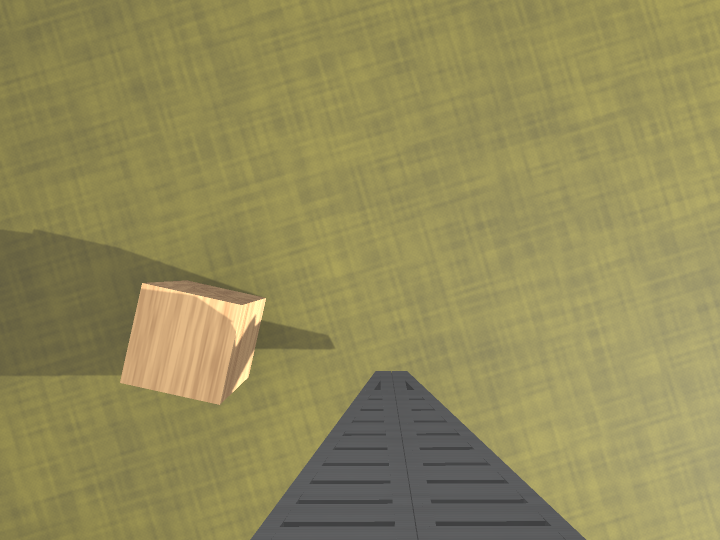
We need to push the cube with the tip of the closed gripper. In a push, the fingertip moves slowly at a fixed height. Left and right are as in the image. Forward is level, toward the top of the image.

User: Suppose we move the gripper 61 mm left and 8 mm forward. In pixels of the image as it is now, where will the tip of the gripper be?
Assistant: [190, 349]

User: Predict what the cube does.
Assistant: It slides, and turns clockwise by about 55° (seen from above).
